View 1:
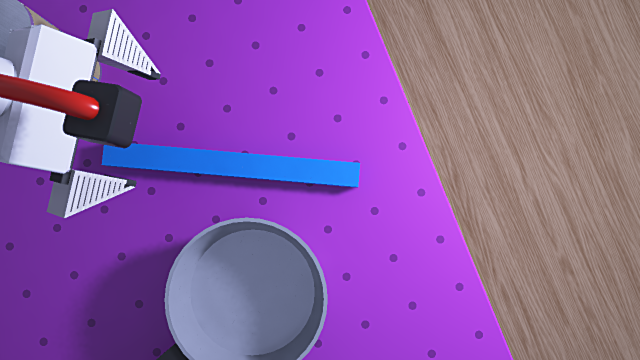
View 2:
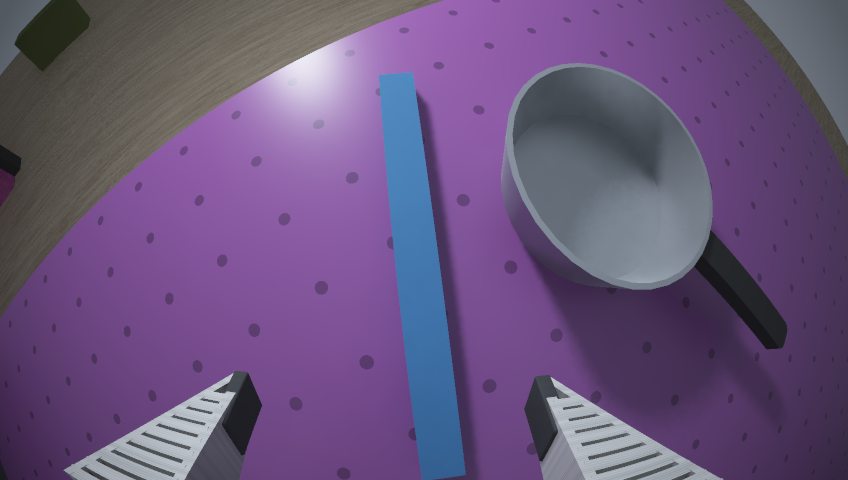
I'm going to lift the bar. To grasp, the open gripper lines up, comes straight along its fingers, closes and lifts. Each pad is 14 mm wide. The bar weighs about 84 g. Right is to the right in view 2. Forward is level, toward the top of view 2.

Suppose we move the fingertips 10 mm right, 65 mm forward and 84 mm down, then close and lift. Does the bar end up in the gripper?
Yes
